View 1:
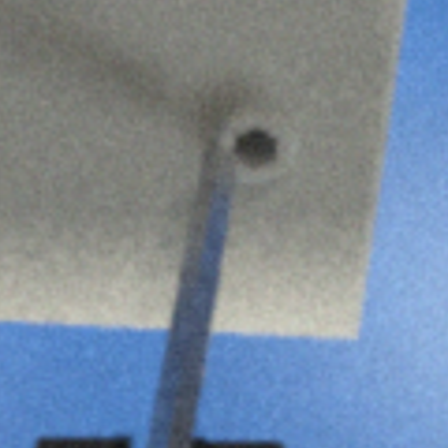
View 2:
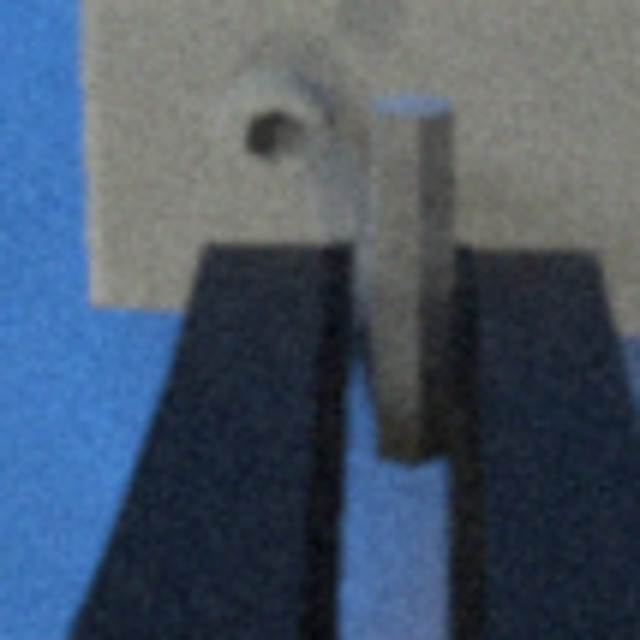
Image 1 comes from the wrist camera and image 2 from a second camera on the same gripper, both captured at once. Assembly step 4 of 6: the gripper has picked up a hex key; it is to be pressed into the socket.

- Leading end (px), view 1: (221, 159)
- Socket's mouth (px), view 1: (255, 148)
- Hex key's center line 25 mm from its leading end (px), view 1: (177, 401)
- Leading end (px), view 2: (323, 150)
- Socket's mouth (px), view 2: (275, 137)
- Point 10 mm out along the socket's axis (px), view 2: (264, 240)
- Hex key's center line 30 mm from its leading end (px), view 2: (387, 340)
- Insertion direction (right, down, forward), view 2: [0.01, -0.53, 0.85]
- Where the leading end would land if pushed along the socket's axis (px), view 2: (324, 134)
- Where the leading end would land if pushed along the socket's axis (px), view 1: (221, 150)
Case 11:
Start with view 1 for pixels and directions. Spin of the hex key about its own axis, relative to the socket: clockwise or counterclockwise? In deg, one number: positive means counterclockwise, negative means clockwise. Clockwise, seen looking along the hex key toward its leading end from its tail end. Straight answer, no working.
2
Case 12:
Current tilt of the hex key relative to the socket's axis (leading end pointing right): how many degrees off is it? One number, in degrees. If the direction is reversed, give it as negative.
10
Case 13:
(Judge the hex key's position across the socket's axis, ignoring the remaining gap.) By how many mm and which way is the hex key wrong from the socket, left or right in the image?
3 mm left
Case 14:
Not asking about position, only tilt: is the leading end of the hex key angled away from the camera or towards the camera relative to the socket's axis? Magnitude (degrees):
Towards, 18°
